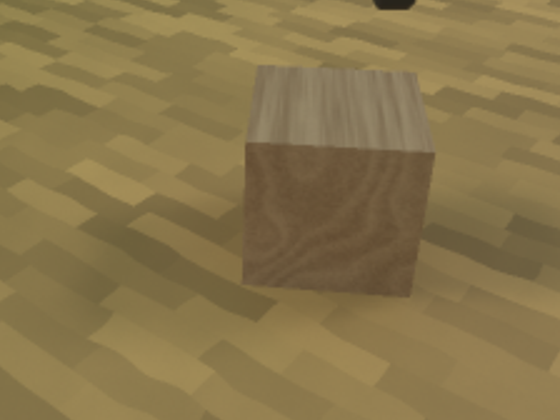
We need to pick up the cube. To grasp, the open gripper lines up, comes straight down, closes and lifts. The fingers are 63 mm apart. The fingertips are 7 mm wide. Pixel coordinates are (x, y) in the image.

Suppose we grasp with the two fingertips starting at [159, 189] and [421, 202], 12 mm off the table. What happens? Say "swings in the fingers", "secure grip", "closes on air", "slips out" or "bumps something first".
secure grip
